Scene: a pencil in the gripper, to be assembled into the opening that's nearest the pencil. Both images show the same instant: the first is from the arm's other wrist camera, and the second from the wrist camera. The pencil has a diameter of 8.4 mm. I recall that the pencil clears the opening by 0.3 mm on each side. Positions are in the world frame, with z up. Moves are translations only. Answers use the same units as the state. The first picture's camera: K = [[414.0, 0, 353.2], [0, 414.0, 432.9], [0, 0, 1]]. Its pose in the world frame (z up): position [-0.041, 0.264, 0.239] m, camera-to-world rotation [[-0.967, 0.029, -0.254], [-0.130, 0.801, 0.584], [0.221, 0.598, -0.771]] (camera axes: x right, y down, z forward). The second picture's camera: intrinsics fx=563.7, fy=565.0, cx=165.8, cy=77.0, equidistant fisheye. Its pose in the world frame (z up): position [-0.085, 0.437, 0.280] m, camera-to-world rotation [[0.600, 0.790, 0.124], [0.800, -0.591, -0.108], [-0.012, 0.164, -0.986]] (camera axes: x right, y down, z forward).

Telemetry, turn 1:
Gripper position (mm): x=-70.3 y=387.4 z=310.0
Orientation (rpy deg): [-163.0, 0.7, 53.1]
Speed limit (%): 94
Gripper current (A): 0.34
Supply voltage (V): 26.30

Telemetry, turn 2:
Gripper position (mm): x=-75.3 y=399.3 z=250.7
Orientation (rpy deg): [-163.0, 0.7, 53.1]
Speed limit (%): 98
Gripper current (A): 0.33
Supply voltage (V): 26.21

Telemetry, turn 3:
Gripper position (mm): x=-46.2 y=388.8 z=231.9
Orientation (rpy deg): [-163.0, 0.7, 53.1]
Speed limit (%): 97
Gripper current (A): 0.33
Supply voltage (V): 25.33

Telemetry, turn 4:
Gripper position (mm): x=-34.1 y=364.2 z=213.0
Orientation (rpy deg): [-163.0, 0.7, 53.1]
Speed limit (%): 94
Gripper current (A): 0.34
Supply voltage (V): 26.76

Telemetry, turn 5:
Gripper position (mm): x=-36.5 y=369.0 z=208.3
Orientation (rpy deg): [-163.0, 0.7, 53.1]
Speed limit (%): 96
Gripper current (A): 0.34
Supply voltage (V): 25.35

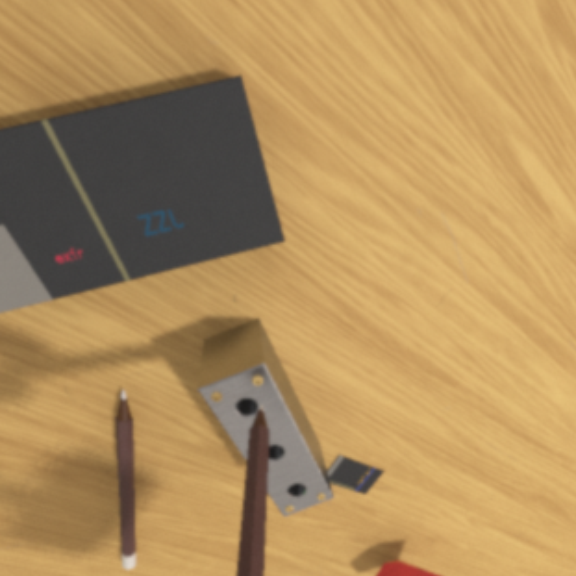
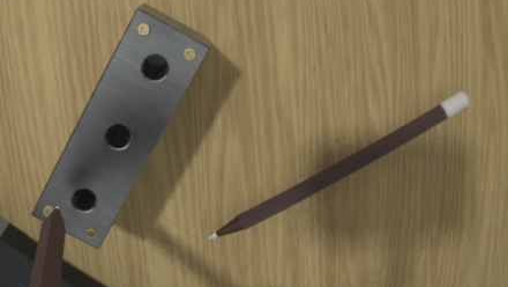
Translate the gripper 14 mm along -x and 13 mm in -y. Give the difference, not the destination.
x=-14.0 y=-13.0 z=0.0
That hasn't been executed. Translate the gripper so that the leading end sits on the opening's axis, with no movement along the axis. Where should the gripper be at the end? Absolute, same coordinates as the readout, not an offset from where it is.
x=-31.0 y=375.5 z=208.3
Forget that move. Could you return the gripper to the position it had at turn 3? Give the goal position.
x=-46.2 y=388.8 z=231.9
